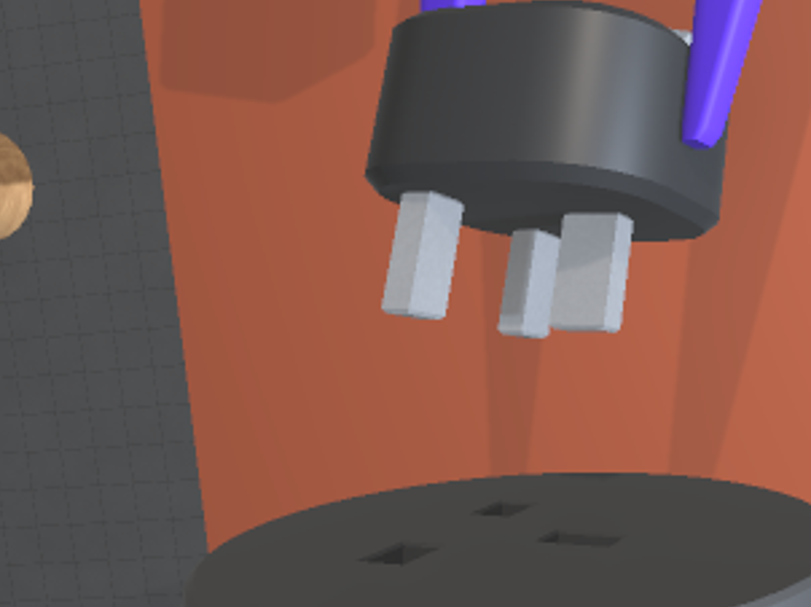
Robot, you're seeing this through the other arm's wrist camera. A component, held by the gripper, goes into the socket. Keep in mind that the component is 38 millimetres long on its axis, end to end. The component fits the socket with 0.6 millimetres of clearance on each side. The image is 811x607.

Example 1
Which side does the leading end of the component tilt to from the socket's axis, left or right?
Left

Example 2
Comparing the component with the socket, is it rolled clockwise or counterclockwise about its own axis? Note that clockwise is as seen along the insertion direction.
Clockwise

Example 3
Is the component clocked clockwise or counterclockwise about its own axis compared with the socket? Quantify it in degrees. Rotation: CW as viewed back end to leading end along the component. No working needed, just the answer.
Clockwise, 6.6°

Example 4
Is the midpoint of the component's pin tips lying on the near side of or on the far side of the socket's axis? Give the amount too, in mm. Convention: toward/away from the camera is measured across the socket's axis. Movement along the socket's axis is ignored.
Far side, 2 mm

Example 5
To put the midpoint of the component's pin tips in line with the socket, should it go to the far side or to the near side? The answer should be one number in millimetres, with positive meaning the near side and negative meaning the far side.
2

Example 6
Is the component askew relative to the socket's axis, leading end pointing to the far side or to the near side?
Near side

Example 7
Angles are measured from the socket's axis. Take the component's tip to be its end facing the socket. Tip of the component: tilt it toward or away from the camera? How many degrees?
Away, 8.1°

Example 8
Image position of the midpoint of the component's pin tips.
(533, 329)

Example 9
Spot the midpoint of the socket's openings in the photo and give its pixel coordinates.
(527, 533)

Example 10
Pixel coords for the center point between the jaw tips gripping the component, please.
(558, 156)

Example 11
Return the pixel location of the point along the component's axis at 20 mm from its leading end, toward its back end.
(554, 182)

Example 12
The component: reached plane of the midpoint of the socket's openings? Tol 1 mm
No

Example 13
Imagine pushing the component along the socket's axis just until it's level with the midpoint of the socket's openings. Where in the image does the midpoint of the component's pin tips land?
(522, 530)

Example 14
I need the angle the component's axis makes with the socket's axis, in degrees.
9.3°
